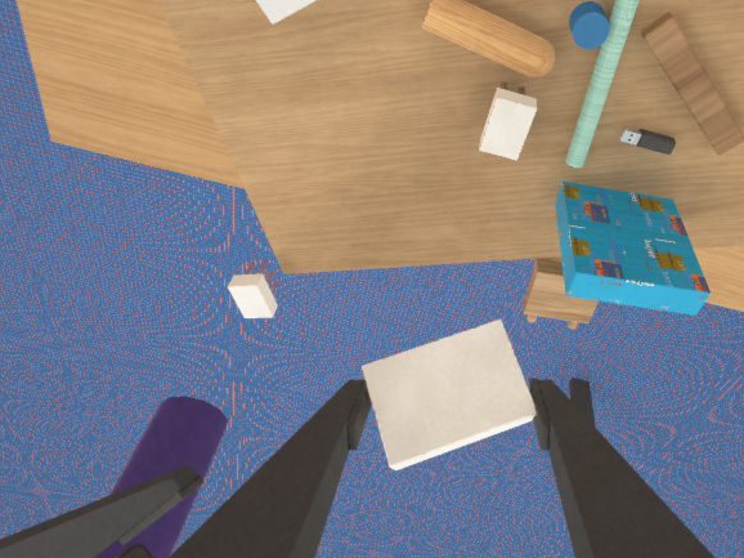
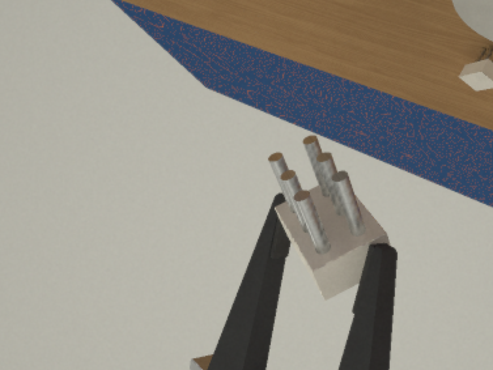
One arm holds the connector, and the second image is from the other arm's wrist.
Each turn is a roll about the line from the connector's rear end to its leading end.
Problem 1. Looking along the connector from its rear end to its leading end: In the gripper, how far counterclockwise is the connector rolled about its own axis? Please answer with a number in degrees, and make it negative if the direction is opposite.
19.2

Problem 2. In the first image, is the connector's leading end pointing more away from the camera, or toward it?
Away
